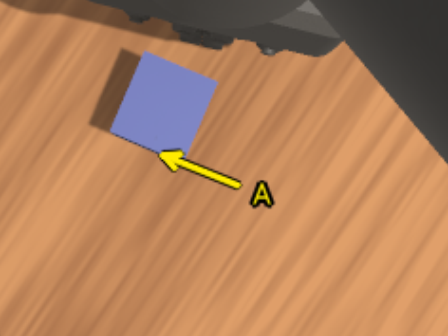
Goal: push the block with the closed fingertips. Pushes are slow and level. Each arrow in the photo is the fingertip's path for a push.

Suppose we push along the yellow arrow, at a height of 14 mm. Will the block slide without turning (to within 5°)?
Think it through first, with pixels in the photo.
The push goes from (237, 185) to (163, 155).
In the photo, it goes mostly left.
The center of mass is at (164, 109).
The push's line passes below the center of mass.
Pushing left, below the center of mass, turns it clockwise.
Answer: No
